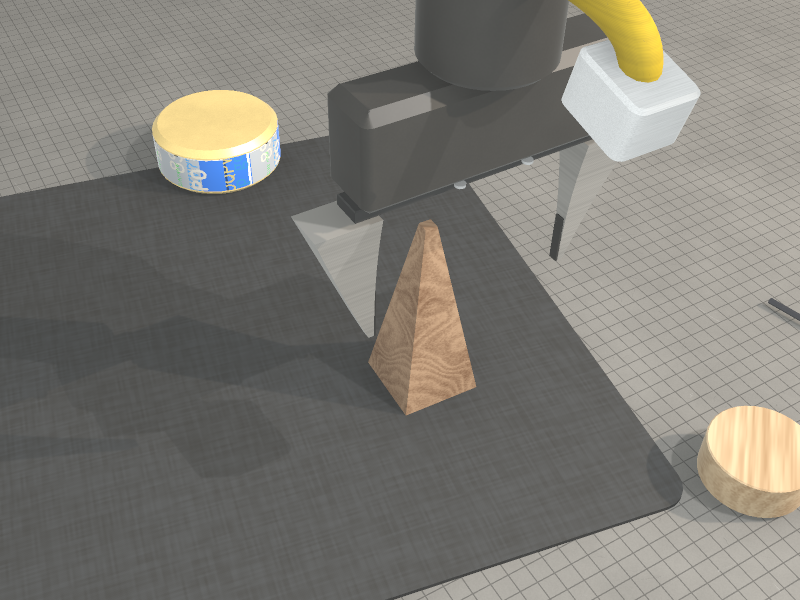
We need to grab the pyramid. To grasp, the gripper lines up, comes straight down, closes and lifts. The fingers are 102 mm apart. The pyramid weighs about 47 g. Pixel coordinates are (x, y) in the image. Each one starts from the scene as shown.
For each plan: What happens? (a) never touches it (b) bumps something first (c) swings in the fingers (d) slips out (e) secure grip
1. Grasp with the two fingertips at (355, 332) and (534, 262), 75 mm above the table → a
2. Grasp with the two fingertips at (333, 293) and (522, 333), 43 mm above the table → d
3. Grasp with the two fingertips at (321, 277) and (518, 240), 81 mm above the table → e
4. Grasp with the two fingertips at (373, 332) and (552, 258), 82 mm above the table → a
